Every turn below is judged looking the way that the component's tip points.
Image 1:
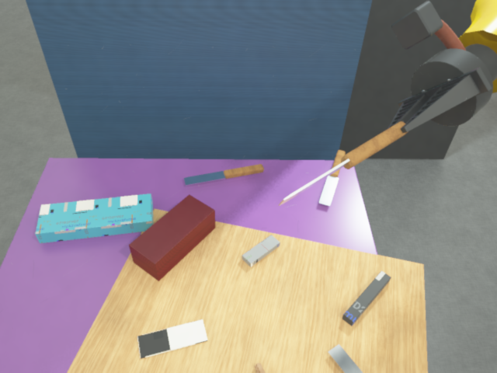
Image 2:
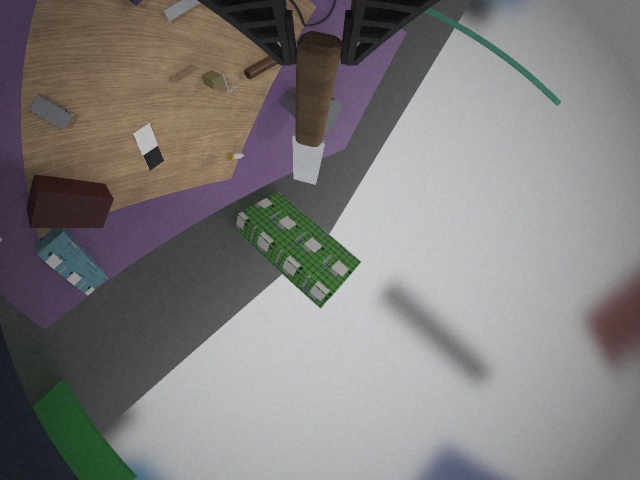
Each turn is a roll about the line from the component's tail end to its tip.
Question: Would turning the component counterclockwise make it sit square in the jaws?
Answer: Yes
